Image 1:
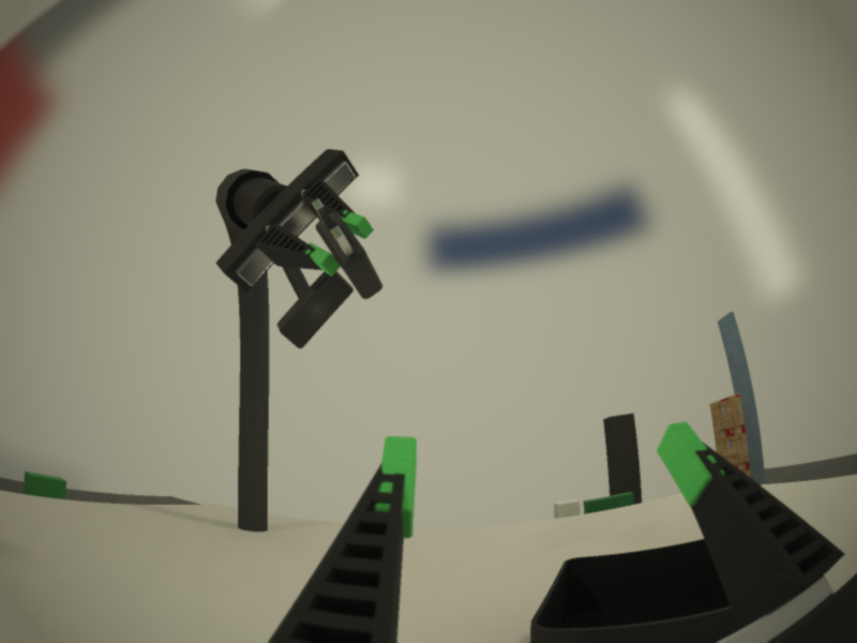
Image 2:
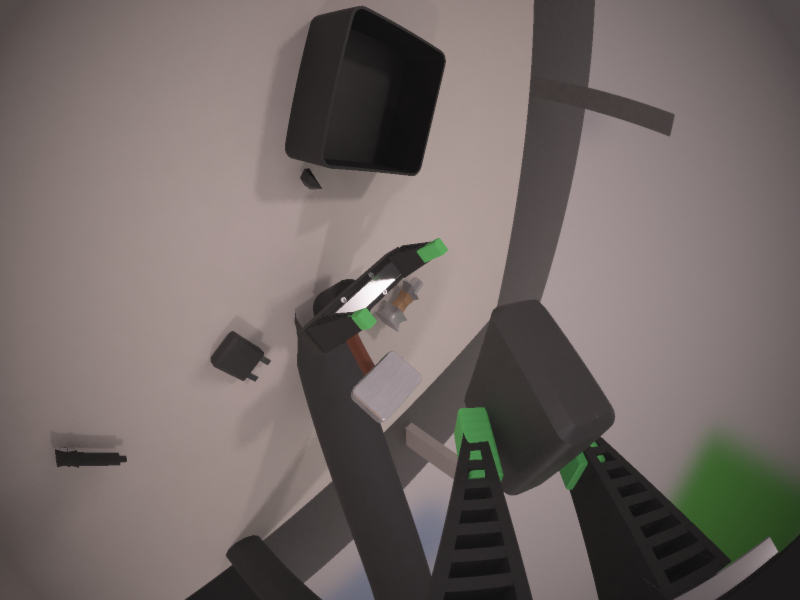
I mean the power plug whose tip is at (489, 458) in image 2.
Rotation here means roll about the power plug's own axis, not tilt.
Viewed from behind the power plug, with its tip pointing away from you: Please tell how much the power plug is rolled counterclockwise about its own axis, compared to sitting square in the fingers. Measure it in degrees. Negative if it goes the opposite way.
16
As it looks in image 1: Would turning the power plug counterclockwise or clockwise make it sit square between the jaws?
Counterclockwise
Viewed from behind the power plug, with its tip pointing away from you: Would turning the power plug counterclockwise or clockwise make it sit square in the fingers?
Clockwise
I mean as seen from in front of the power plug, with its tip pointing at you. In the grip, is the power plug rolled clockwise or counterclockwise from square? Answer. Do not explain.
Clockwise
